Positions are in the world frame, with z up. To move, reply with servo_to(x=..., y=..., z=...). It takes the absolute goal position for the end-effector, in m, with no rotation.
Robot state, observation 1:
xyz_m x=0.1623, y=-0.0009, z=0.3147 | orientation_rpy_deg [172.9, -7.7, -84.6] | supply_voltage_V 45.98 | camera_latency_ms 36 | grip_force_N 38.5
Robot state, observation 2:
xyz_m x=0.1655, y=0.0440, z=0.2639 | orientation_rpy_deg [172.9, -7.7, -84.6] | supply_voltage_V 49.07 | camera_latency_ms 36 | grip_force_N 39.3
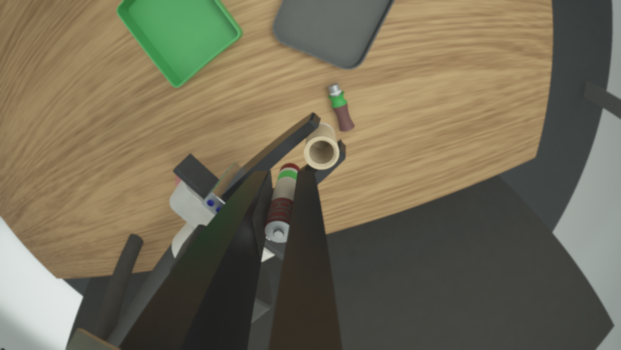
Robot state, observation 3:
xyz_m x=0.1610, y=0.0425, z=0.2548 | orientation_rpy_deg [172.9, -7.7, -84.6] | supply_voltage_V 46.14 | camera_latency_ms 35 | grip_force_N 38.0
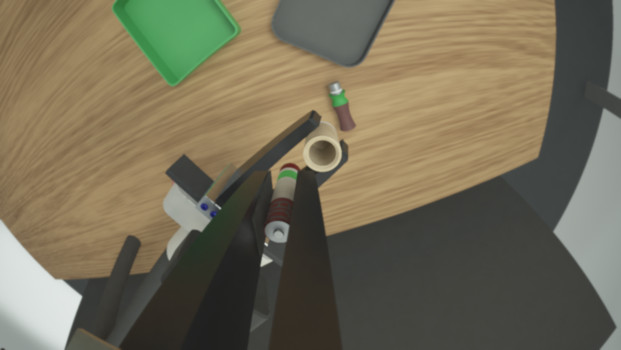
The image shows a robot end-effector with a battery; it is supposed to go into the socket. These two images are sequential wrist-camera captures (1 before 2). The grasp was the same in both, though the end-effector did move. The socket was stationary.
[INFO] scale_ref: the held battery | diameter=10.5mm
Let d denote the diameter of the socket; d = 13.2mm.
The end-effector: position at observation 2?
x=0.1655, y=0.0440, z=0.2639
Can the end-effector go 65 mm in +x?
servo_to(x=0.2260, y=0.0425, z=0.2548)
